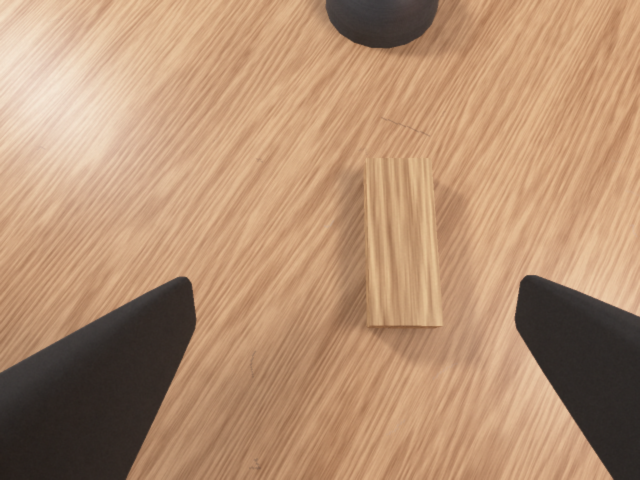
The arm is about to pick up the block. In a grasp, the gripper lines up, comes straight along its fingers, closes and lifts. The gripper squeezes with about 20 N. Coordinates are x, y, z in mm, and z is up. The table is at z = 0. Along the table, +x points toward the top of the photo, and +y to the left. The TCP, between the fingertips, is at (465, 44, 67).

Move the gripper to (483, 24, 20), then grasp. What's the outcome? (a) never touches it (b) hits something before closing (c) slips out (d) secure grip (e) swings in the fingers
a

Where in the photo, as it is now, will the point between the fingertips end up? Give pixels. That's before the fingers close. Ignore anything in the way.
(394, 271)

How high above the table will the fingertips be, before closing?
20 mm
